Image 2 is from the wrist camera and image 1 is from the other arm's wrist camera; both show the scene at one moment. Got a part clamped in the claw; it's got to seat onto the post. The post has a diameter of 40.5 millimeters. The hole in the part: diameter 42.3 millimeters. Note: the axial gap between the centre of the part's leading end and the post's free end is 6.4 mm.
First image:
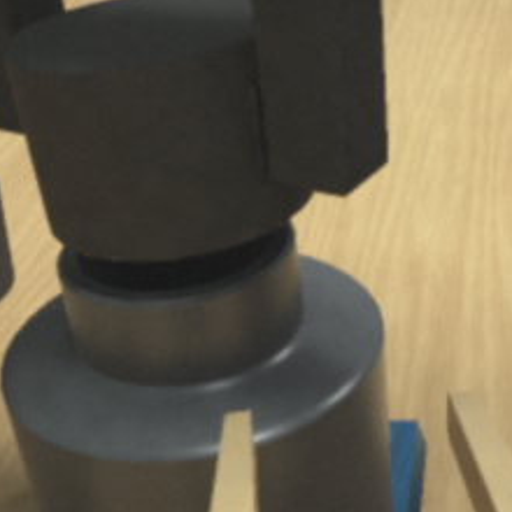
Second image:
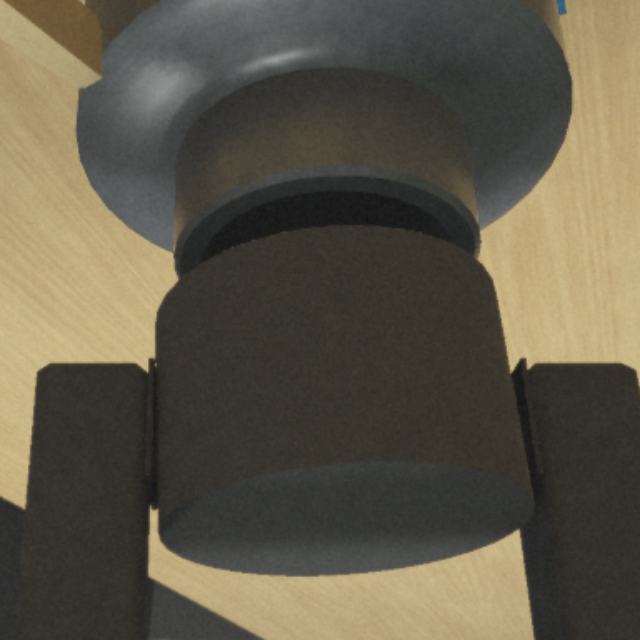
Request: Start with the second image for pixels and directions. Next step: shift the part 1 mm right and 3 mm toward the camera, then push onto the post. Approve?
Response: Not yet. Swing the part's rear end 2° left, pivoting on its leading end. Then make that move, and push it straight on.
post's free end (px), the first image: (175, 240)
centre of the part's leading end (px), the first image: (183, 198)
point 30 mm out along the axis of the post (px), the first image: (145, 64)
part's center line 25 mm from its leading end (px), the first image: (154, 48)
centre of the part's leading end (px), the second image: (323, 321)
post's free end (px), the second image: (325, 267)
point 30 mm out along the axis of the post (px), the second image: (337, 479)
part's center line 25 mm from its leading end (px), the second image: (340, 499)
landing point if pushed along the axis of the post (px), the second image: (321, 280)
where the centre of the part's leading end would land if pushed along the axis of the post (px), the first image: (188, 232)
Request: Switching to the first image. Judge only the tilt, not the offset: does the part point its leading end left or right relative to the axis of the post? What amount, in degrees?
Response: right, 1°
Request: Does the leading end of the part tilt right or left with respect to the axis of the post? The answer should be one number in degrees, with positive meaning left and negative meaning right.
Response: -1
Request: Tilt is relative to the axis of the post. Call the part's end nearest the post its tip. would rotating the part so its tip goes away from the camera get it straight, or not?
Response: yes
